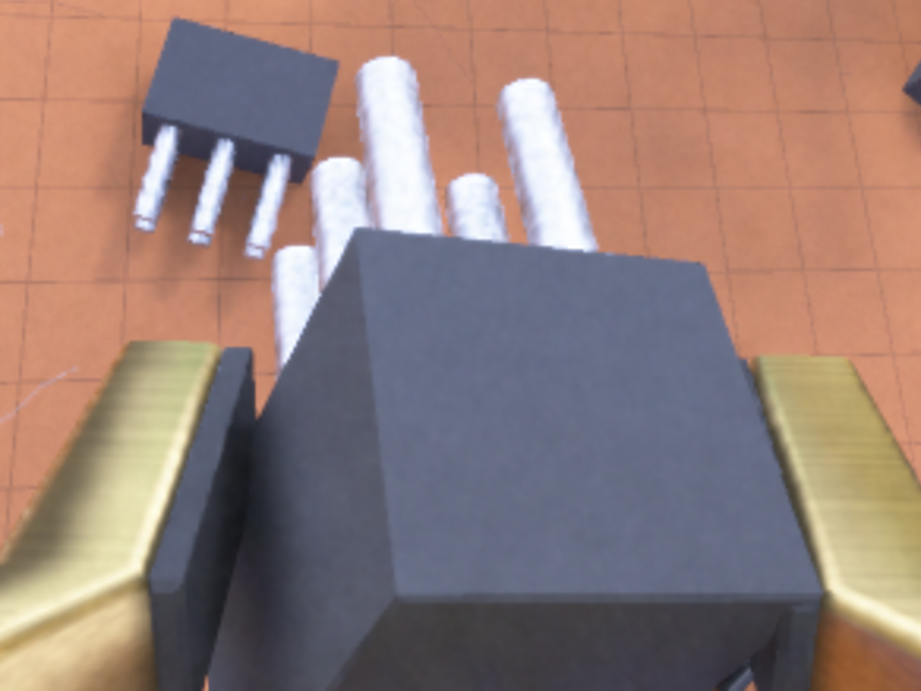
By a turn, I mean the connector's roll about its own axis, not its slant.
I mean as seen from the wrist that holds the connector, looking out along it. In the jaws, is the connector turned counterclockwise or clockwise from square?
clockwise
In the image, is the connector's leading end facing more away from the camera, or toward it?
away
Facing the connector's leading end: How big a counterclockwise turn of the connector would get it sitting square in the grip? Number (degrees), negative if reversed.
-22
